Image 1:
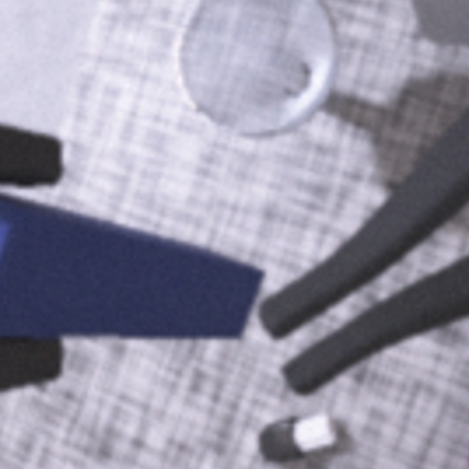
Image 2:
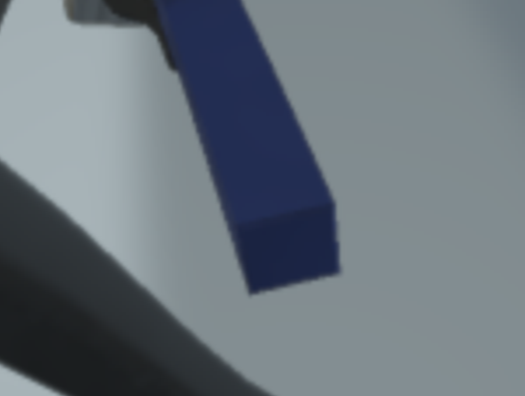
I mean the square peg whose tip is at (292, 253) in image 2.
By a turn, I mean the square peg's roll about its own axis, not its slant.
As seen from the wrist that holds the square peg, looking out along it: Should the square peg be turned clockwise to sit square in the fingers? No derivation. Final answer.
No
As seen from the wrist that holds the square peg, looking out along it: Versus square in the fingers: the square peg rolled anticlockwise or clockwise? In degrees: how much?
Clockwise, 20 deg
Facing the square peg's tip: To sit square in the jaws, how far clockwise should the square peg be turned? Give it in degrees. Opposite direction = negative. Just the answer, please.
20
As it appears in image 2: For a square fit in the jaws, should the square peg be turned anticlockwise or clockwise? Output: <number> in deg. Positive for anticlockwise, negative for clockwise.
-20
